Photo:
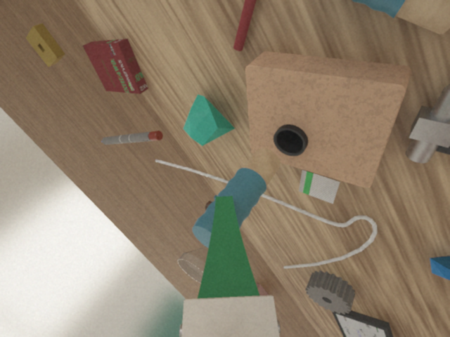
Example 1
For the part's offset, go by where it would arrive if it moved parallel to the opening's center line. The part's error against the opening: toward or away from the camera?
Toward

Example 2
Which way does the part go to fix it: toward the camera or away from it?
Away from the camera, 1.6 mm.

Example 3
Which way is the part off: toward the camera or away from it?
Toward the camera, 1.6 mm.

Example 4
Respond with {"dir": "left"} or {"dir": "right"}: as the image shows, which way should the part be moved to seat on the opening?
{"dir": "right"}

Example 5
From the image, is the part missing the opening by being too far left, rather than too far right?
Yes

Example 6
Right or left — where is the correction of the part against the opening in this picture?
Right
